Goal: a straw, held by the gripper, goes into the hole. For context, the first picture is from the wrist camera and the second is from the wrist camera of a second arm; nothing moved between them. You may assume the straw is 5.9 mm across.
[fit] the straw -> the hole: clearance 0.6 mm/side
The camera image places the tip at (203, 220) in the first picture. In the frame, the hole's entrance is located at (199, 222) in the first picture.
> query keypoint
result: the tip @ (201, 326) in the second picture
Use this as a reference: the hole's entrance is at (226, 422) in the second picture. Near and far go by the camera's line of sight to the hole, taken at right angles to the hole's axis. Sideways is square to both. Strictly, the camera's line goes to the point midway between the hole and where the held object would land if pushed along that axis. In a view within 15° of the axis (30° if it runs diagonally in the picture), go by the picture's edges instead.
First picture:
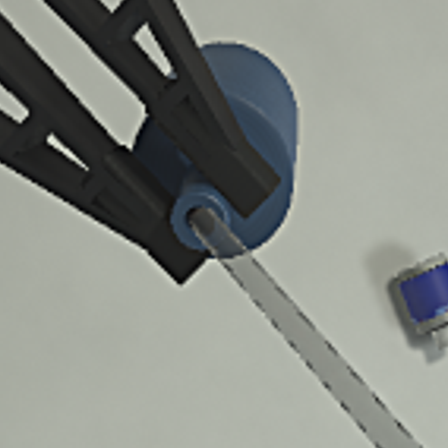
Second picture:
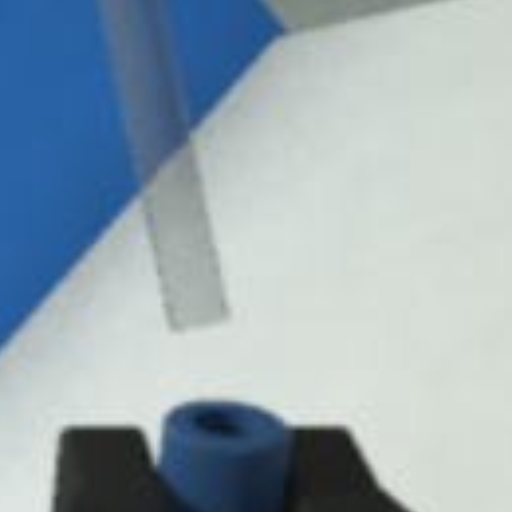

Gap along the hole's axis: 0.0109 m
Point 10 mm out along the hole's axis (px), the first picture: (195, 237)

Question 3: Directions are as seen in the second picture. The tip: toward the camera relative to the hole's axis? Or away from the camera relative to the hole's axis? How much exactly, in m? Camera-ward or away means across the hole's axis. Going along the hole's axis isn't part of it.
Toward, 0.0024 m

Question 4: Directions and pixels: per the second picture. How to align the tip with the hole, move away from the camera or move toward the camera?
Away

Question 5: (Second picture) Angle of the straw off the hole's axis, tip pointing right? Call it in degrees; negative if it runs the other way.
19

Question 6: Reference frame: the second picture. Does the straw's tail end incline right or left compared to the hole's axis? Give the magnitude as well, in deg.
Left, 19°
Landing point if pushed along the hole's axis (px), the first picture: (207, 205)

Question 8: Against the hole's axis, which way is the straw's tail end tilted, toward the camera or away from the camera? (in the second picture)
Away
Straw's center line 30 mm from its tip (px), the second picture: (135, 26)

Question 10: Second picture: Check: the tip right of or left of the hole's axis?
Left

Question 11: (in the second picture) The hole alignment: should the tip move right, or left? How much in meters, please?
Right, 0.0036 m
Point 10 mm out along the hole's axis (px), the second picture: (238, 330)
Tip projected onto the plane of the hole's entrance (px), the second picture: (189, 428)

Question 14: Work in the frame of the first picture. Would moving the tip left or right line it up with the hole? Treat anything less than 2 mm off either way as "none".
none
